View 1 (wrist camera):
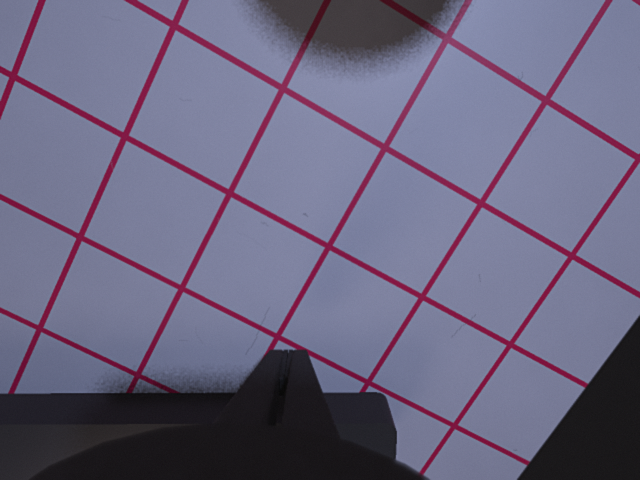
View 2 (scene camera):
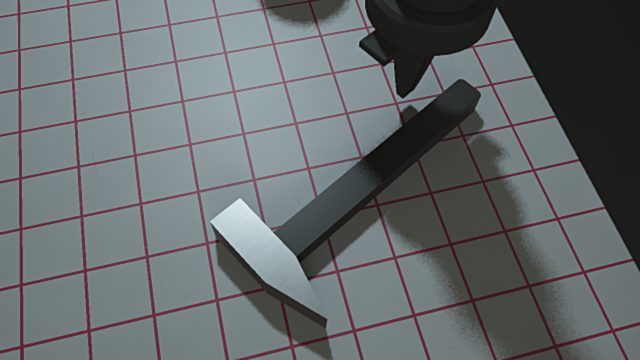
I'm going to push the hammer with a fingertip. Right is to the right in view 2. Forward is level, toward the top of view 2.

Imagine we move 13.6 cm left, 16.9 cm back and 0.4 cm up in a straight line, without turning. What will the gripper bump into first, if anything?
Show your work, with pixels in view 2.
Path of the gripper's tip: (405, 92) to (209, 301)
Height above the table: 1.3 cm to 1.6 cm
After 13.0 cm, a finger hits the hammer at (305, 206).
Answer: The hammer
